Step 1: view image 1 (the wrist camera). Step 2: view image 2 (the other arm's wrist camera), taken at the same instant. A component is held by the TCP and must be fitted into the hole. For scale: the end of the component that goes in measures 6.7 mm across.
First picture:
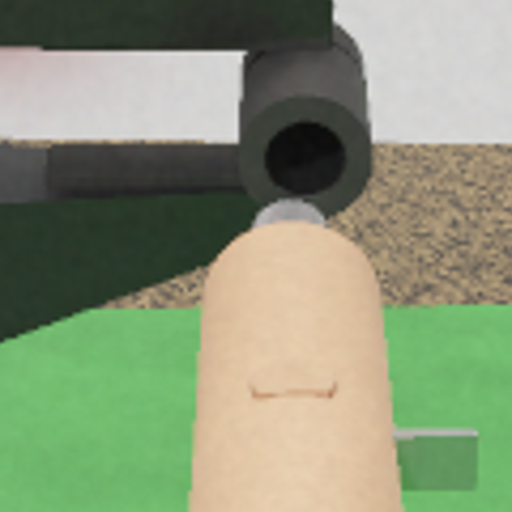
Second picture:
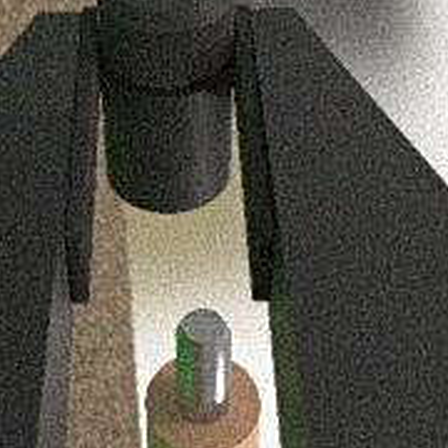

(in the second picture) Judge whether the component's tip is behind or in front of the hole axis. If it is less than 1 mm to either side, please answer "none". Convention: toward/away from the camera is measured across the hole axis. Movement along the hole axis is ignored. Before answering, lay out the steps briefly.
The second picture: tip at (203, 325), hole at (168, 168)
The first picture: tip at (290, 226), hole at (305, 160)
Let g be the gap along the axis, d the offset away from the second picture's camera, and s the offset to the right in the second picture
s ≈ 3.8 mm
In the second picture it looks 17.9 mm out along the axis: 0.73 g - 0.68 d + 0.02 s = 17.9
In the first picture it looks -1.5 mm across the axis (right is positive): 1.0 d + 0.04 s = -1.5
Solving: g = 22.9 mm, d = -1.7 mm
So: In front
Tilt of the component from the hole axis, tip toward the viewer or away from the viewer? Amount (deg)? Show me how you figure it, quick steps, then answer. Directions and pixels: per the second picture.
Tip at (203, 325)
20 mm back along its center line: (202, 429)
If it were straight, that would be at (202, 430)
The difference has a component of 0.5 px away from the viewer
At about 7.09 px/mm, that's 0.5 / 7.09 = 0.1 mm
Its rear end leans asin(0.1 / 20) = 0° that way
So: 0°
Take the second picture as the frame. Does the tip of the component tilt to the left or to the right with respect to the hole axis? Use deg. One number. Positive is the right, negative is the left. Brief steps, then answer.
Tip at (203, 325)
20 mm back along its center line: (202, 429)
If it were straight, that would be at (202, 430)
The difference has a component of 0.1 px to the left
At about 7.97 px/mm, that's 0.1 / 7.97 = 0.0 mm
Its rear end leans asin(0.0 / 20) = 0° that way
So: 0
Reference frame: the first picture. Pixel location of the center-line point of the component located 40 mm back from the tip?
(295, 477)
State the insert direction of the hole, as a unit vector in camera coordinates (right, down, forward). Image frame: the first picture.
[0.00, -0.60, 0.80]
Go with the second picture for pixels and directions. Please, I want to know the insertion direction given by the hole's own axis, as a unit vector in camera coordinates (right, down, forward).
[-0.03, -0.83, -0.55]
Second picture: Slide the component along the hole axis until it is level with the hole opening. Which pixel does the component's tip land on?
(204, 179)
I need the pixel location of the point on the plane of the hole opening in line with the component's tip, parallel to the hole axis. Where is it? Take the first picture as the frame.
(288, 122)
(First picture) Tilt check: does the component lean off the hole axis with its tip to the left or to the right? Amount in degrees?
0°
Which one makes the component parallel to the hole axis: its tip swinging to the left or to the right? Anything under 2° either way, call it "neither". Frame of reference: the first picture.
neither
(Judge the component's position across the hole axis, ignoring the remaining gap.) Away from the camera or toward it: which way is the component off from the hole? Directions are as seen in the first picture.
toward
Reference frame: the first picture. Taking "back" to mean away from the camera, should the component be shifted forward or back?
back
